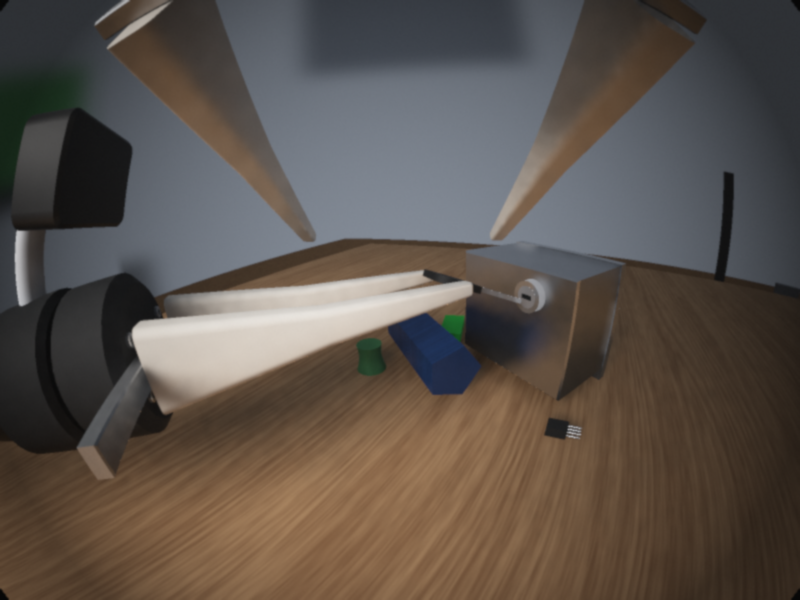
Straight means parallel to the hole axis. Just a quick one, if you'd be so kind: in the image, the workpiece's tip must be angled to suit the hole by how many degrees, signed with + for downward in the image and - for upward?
-26°

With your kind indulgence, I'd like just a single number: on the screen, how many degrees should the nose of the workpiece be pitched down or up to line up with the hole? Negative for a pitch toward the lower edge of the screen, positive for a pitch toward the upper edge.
+26°

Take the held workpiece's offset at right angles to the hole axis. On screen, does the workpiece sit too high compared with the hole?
No

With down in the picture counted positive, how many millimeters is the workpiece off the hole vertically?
1.0 mm
